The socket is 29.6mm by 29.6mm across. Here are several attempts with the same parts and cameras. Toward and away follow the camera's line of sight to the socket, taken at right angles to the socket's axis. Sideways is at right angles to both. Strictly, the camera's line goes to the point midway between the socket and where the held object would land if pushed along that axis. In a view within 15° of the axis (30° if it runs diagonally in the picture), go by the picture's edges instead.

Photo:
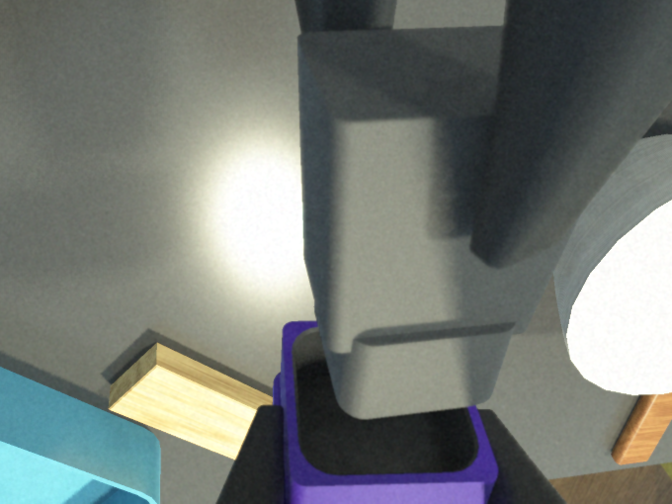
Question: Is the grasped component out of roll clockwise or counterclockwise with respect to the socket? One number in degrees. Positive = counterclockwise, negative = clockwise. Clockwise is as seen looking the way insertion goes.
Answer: 6
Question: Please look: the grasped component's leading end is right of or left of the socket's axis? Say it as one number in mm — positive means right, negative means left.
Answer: 1.8
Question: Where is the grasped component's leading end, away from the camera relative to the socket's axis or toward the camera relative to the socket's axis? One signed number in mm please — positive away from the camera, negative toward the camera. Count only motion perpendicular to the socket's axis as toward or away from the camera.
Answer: 1.4

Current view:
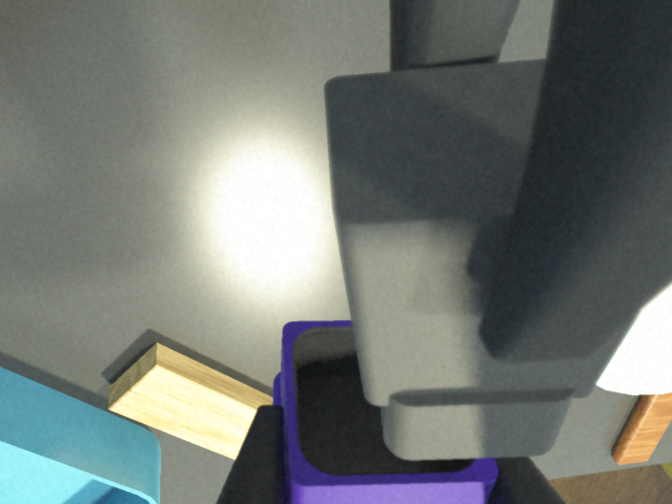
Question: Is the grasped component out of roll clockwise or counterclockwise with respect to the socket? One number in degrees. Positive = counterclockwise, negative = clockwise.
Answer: -4
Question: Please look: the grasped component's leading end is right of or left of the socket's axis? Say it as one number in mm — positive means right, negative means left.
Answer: 12.1
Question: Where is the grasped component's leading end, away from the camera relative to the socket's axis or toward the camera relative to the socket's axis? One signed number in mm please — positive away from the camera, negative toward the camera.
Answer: -1.1

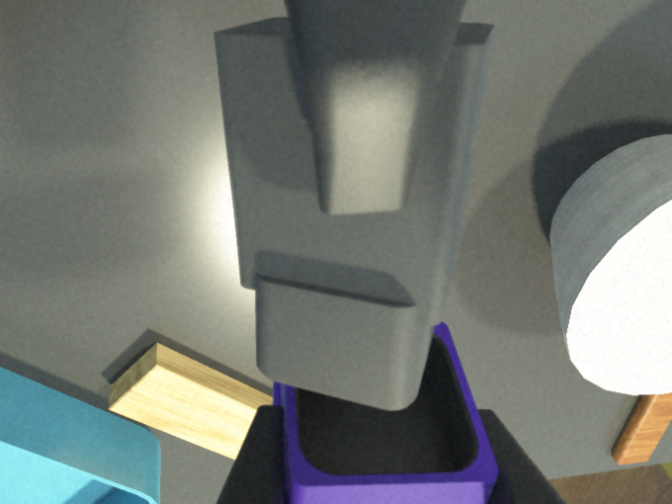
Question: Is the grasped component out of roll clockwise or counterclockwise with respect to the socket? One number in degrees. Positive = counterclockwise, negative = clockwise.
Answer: -24
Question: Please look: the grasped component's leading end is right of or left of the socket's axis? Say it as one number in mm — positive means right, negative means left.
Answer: -6.2
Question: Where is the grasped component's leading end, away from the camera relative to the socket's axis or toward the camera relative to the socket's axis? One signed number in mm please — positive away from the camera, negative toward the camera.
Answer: -2.2
